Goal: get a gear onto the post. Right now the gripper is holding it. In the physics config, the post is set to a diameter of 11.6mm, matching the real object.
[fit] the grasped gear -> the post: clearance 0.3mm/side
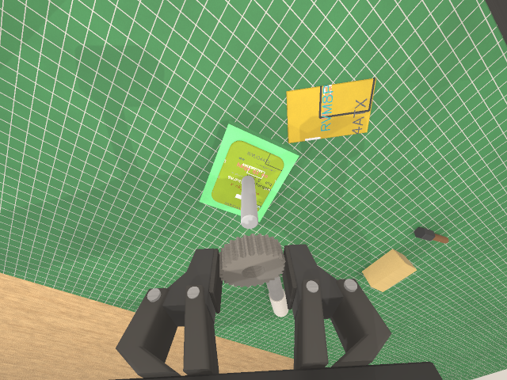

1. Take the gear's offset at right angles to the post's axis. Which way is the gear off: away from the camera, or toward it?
toward
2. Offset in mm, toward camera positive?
1 mm
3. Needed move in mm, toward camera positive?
-1 mm
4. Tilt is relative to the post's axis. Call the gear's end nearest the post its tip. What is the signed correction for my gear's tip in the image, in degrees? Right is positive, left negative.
6°
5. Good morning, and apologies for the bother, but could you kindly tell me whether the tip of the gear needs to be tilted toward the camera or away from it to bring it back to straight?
Away
